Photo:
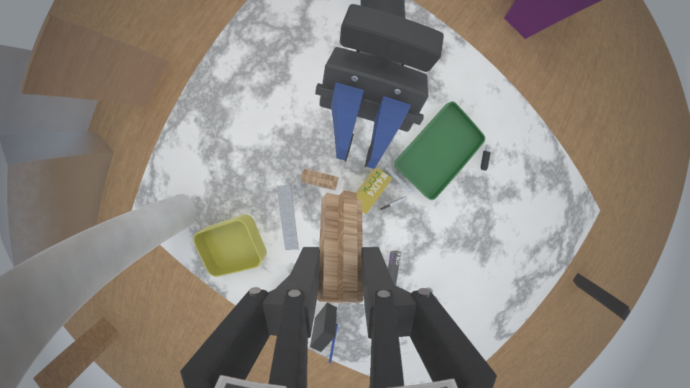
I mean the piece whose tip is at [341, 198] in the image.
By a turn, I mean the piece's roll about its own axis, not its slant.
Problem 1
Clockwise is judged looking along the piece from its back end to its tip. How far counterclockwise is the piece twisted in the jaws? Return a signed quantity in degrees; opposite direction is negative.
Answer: -26

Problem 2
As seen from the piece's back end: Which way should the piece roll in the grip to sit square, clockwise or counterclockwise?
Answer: Counterclockwise
